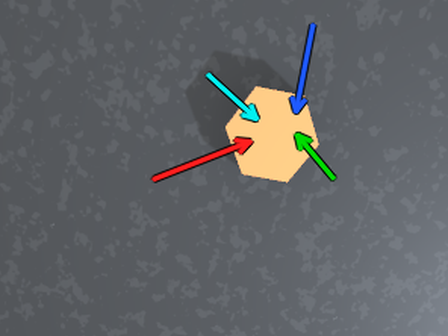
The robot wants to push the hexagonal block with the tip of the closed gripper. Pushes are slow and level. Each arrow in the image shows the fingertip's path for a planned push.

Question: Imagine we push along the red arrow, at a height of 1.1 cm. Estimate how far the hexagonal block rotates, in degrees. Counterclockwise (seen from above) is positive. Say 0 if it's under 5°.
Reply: 0
